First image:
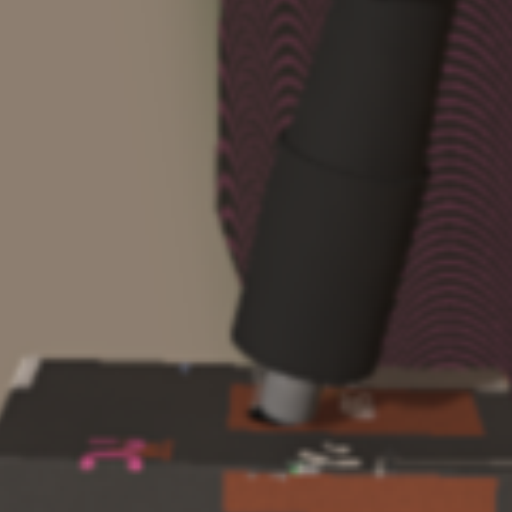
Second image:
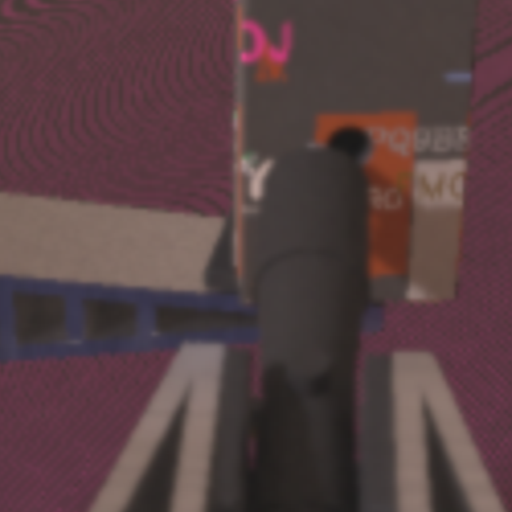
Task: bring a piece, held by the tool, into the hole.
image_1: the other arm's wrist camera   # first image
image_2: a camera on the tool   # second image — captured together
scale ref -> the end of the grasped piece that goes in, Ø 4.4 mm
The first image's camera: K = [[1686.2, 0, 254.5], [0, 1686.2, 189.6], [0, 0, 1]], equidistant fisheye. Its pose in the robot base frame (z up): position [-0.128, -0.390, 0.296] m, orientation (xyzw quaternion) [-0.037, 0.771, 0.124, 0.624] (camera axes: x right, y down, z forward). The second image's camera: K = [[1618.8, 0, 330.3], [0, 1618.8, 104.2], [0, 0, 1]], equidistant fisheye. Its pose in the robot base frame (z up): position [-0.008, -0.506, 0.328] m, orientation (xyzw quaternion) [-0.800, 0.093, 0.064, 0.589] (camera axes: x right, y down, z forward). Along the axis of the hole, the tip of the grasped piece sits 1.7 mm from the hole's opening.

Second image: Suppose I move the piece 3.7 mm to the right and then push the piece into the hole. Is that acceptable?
Not yet. Swing the piece's tail end 9° to the right and 10° toward the viewer, pivoting on its tip. Then make that move, and guide it straight in.
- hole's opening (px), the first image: (279, 414)
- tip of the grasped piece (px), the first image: (287, 410)
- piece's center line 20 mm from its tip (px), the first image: (351, 169)
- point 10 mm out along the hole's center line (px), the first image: (283, 293)
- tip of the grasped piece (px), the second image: (317, 159)
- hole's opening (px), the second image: (349, 147)
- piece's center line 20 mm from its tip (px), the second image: (312, 285)
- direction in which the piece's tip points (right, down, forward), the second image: [0.02, -0.58, 0.81]
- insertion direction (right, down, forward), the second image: [-0.10, -0.40, 0.91]
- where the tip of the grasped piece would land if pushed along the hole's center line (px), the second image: (315, 152)
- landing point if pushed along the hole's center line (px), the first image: (286, 430)
